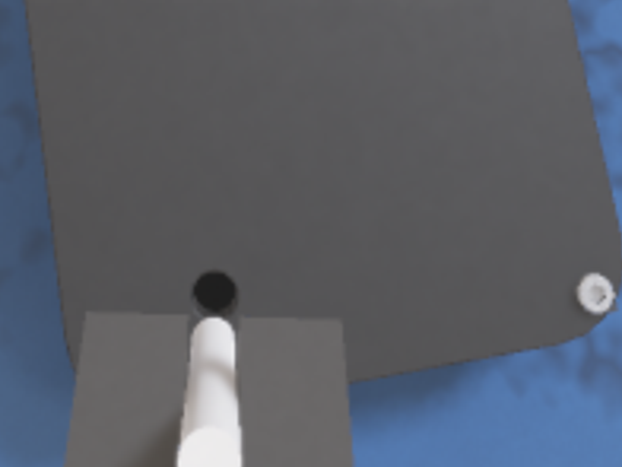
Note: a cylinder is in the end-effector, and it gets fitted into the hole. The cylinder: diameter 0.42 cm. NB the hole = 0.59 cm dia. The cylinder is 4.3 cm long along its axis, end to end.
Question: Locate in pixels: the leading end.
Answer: (213,340)

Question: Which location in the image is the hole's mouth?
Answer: (214,296)

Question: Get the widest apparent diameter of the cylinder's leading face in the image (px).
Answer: 47 px

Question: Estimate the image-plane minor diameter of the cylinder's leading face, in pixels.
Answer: 42 px

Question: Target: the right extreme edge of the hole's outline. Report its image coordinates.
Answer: (237,296)

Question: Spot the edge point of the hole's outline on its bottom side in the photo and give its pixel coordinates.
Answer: (214,320)

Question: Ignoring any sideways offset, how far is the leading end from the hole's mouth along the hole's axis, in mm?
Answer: Hard to tell from nearly end-on: about 37 to 56 mm. A side view would help.

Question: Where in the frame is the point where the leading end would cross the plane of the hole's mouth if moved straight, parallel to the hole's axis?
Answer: (214,262)

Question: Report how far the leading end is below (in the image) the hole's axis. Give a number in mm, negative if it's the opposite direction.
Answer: -4

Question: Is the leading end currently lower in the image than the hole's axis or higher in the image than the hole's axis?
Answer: Higher

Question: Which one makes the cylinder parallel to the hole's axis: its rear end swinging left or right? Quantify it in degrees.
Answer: 0°

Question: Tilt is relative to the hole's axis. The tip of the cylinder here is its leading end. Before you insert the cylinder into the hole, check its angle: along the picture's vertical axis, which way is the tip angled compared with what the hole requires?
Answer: Down

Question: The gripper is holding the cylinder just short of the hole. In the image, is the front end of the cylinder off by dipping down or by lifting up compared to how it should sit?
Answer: down
